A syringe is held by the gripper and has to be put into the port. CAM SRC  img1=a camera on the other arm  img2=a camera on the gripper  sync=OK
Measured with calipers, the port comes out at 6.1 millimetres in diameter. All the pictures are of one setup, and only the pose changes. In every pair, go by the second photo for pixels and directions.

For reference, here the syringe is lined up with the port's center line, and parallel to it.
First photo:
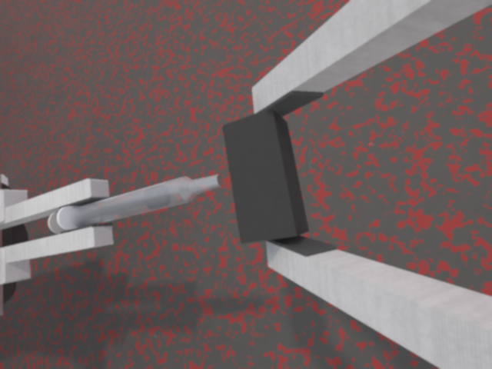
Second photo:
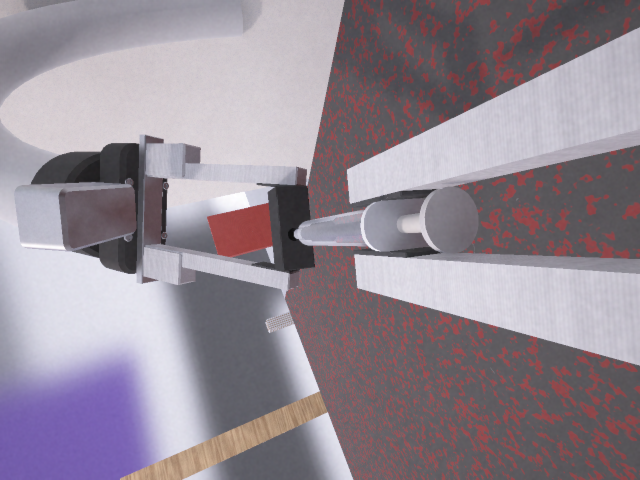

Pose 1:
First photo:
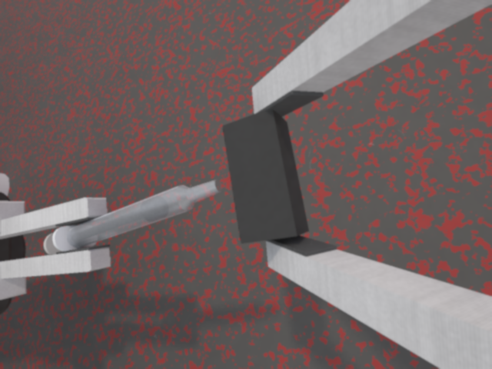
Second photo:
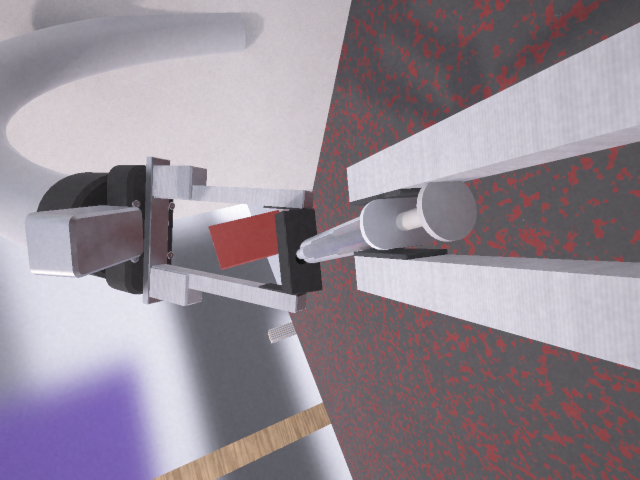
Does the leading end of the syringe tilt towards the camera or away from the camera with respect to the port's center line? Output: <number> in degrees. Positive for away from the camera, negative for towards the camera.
+1
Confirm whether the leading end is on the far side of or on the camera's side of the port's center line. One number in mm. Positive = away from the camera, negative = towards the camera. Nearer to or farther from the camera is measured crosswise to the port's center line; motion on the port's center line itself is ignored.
-2.5

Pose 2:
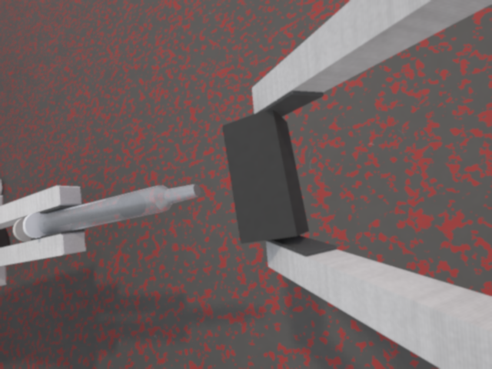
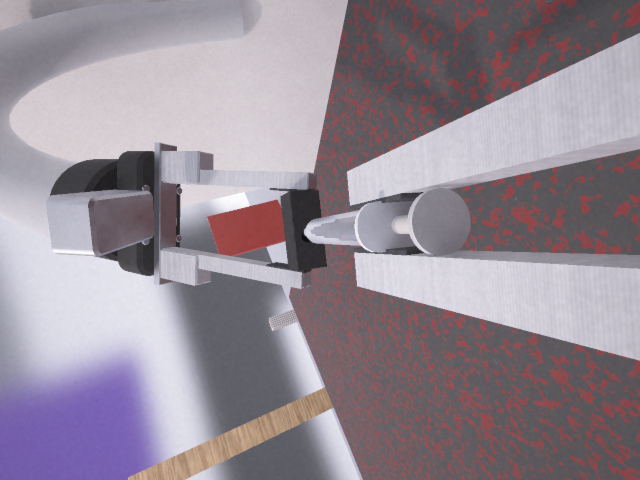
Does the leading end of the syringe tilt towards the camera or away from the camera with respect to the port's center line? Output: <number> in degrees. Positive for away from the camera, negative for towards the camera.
+4
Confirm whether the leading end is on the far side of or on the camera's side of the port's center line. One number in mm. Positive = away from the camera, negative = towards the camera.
-4.1
